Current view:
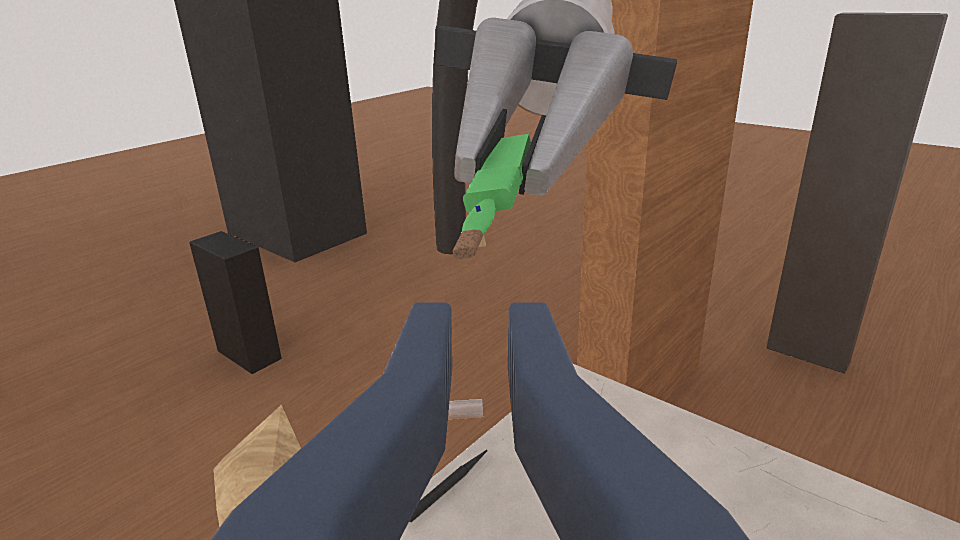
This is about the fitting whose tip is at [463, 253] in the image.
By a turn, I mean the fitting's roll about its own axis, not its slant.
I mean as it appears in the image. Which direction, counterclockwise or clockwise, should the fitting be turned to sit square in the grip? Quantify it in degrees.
Clockwise, 20 degrees
